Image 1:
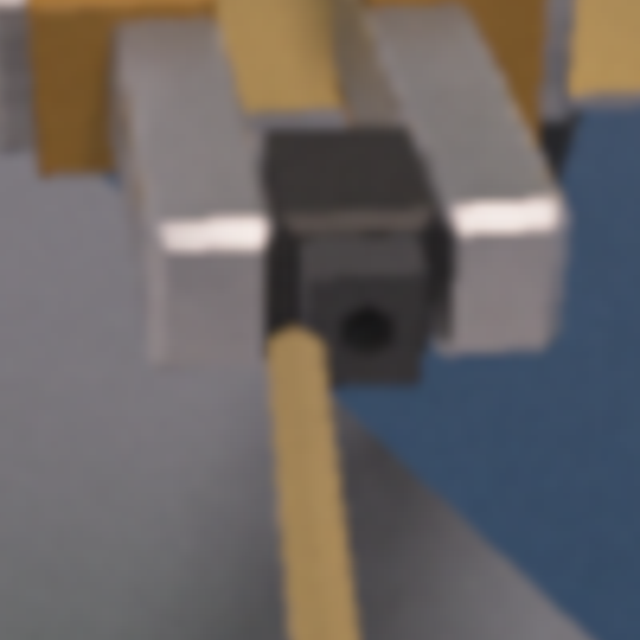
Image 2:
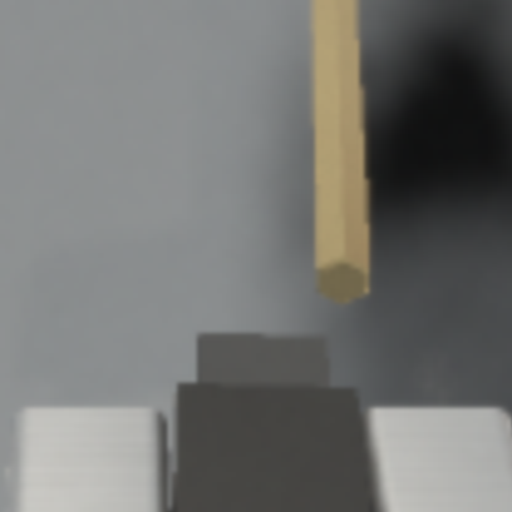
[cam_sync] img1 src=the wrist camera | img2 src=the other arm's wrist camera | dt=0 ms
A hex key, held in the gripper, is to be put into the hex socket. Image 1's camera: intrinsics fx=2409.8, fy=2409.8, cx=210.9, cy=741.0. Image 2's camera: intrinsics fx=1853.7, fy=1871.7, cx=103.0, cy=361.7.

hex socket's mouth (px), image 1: (366, 332)
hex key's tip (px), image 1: (293, 353)
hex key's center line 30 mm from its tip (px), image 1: (317, 587)
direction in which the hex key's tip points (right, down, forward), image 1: [-0.02, -0.61, 0.79]
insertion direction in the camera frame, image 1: [-0.06, -0.62, 0.78]
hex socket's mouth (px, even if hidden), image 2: (258, 388)
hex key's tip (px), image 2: (343, 283)
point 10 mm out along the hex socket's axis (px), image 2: (255, 304)
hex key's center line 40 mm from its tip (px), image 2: (334, 17)
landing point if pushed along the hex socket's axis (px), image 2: (350, 354)
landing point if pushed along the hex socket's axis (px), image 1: (283, 297)
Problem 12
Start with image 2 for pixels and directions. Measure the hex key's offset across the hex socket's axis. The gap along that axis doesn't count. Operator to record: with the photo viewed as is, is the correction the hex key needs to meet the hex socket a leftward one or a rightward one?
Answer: Leftward
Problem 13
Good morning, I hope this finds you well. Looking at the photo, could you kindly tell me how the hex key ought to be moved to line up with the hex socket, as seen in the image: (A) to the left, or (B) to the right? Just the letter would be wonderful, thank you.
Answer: A
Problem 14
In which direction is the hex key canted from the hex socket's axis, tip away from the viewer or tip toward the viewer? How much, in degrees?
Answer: away, 0.5°
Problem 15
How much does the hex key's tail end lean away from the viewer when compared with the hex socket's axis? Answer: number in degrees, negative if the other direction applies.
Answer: -0.5
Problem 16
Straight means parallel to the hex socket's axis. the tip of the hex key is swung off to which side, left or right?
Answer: left
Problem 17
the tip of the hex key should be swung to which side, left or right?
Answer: right
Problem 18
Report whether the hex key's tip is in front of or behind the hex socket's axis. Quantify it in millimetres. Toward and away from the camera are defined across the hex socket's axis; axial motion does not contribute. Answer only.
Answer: in front, 2.4 mm
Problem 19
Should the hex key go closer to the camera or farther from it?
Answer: Farther
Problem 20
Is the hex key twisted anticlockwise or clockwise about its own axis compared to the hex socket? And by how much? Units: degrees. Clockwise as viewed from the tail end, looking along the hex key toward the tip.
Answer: clockwise, 1.5°
